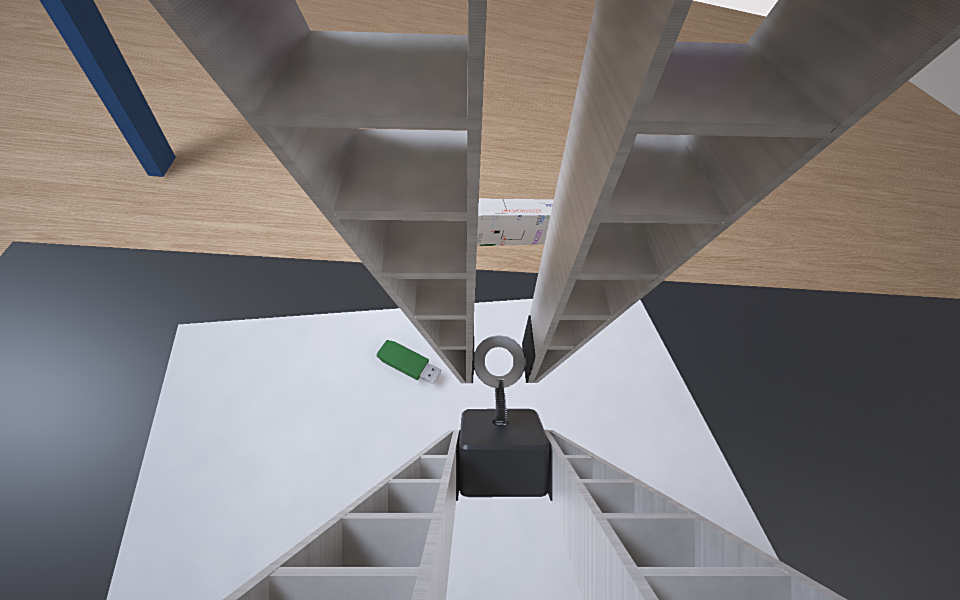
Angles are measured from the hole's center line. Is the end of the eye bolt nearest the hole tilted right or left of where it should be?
right

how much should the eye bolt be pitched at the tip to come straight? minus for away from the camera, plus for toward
-18°

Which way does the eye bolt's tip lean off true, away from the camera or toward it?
Toward

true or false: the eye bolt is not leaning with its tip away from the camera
true

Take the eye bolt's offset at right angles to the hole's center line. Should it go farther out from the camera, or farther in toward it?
Farther out from the camera, 3.4 mm.

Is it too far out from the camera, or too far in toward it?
Too far in toward the camera, 3.4 mm.

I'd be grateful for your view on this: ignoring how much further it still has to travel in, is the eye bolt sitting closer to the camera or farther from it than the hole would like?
closer
